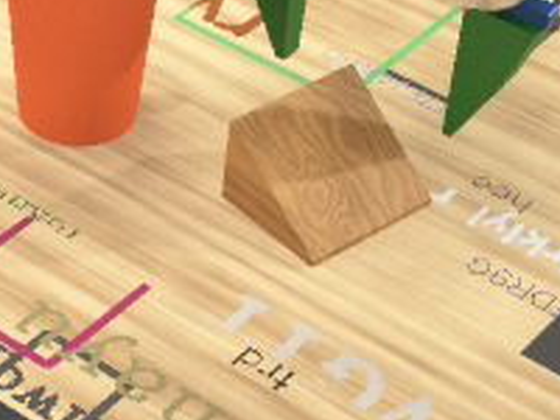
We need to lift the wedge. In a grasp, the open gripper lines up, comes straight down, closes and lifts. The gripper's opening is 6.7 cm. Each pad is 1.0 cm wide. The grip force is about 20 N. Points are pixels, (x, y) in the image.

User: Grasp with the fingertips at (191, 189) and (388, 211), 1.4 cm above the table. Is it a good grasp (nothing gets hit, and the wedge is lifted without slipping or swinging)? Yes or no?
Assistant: No
